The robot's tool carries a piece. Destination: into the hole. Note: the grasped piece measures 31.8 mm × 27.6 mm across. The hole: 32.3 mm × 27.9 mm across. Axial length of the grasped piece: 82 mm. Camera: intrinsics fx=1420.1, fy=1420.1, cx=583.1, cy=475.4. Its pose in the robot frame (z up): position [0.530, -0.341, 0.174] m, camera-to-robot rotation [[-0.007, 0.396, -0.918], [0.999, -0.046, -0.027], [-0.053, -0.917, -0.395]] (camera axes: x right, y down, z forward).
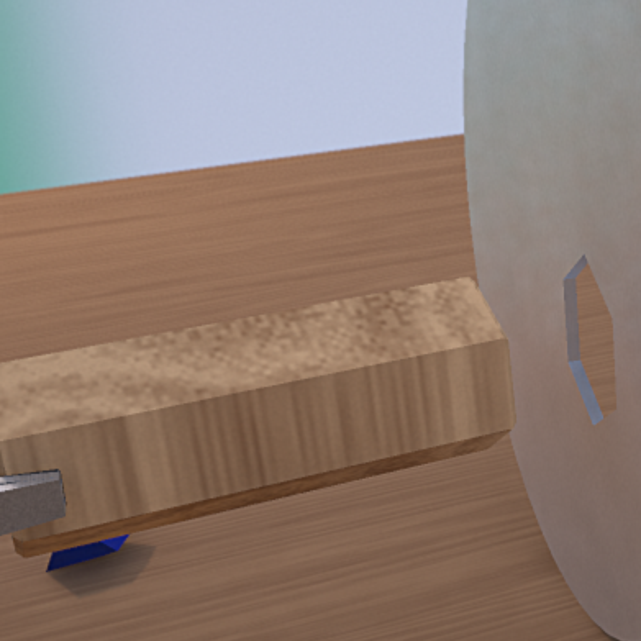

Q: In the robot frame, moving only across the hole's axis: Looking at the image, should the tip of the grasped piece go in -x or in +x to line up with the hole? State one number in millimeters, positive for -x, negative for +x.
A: -0.9
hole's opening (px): (588, 341)
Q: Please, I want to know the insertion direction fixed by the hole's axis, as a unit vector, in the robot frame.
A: [-0.32, 0.95, 0.00]
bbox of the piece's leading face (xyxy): [455, 286, 515, 438]
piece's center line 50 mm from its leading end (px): (201, 423)
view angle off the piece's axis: 70°
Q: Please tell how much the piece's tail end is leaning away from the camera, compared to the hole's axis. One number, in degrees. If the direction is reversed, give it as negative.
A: -7
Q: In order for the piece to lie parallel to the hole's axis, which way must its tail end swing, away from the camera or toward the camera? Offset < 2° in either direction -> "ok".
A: away
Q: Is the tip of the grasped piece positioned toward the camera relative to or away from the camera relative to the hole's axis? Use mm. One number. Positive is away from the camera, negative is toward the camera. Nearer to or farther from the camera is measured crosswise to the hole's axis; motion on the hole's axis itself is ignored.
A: 1.4
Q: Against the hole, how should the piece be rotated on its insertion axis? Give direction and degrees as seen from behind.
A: Clockwise 2°
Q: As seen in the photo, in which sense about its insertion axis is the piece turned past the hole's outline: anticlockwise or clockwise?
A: anticlockwise
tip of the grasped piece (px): (484, 363)
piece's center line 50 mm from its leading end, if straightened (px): (195, 407)
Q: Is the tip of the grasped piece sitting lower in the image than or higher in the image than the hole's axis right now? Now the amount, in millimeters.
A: lower, 1.0 mm
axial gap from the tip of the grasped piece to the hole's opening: 19.2 mm
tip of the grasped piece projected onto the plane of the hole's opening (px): (587, 347)
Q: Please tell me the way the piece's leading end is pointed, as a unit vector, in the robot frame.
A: [-0.44, 0.90, 0.01]
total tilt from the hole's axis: 8°
